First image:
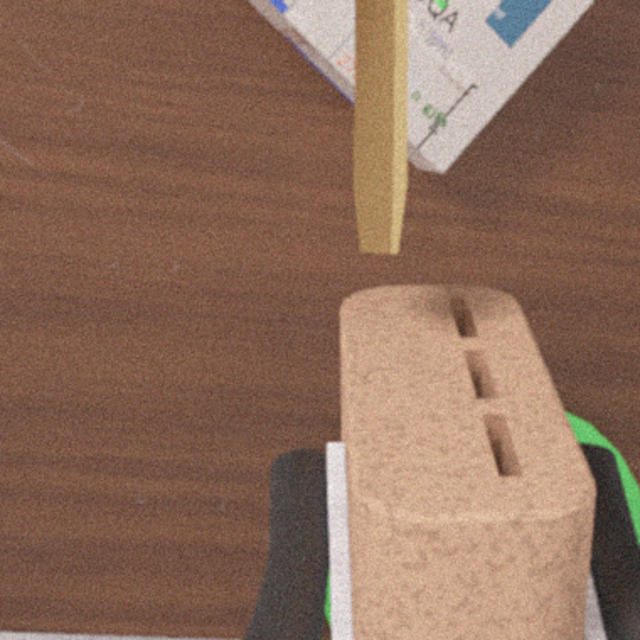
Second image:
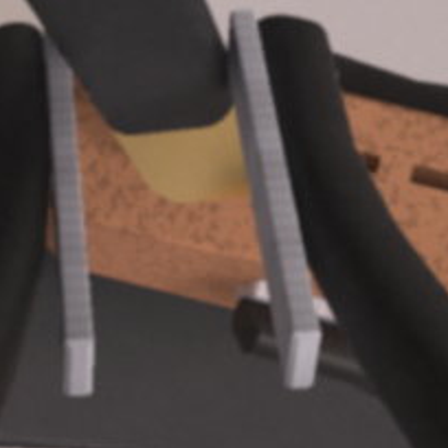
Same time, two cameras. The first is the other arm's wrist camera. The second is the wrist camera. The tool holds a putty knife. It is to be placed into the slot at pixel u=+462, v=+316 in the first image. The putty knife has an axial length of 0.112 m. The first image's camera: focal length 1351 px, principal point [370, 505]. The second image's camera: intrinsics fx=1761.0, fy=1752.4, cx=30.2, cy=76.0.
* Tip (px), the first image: [378, 253]
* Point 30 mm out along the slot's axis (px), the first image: [469, 90]
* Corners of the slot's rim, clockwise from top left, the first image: [447, 297], [465, 296], [478, 337], [459, 337]
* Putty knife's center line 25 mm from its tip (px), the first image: [380, 45]
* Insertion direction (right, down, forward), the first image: [0.00, 0.89, 0.46]
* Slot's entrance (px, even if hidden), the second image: [167, 112]
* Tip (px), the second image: [223, 195]
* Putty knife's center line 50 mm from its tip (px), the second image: [145, 49]
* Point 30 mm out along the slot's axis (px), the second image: [190, 47]
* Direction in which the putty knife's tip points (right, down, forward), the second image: [0.25, 0.35, 0.90]
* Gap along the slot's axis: 12 mm
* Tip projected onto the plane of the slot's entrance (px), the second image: [212, 214]
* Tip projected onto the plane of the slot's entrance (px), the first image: [378, 341]
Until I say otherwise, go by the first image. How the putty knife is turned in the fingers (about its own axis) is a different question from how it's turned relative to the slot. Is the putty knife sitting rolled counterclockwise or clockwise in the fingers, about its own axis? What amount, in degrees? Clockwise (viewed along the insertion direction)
Clockwise, 1°
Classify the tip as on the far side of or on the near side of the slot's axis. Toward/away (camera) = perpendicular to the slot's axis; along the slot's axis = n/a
Near side
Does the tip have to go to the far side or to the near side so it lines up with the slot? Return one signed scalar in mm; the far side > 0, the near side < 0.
+10
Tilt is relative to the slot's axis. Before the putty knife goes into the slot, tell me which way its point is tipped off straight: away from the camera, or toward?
Toward
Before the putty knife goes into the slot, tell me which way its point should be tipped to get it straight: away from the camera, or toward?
Away
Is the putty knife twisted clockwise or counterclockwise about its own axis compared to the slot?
Counterclockwise
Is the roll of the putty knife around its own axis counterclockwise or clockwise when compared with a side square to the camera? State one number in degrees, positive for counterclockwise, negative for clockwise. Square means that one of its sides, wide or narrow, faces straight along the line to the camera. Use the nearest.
+19
